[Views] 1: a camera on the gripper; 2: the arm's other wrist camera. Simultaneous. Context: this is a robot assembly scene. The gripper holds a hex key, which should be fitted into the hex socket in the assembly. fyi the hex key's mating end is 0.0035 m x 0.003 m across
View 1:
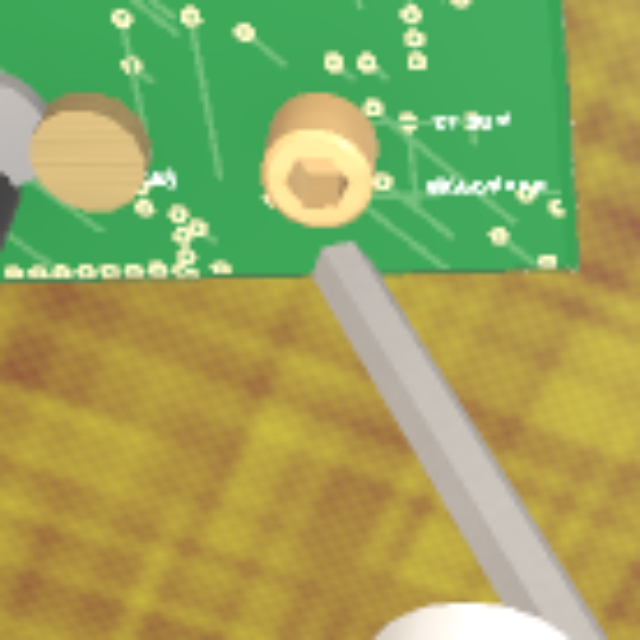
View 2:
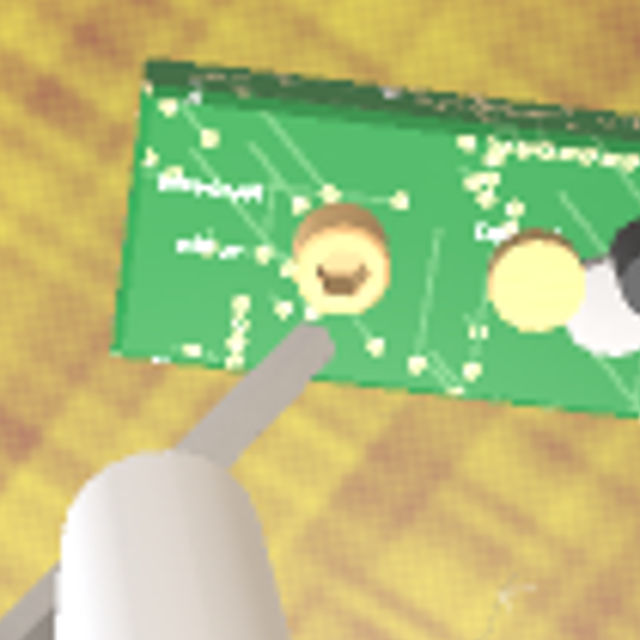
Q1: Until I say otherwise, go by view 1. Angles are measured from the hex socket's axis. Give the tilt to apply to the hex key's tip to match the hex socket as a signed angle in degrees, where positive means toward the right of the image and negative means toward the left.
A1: +19°
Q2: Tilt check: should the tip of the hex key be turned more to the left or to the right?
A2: right
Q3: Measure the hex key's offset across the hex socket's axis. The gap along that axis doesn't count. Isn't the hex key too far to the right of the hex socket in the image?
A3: Yes
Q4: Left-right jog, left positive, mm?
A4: 2.1 mm
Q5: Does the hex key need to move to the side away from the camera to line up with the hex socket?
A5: Yes
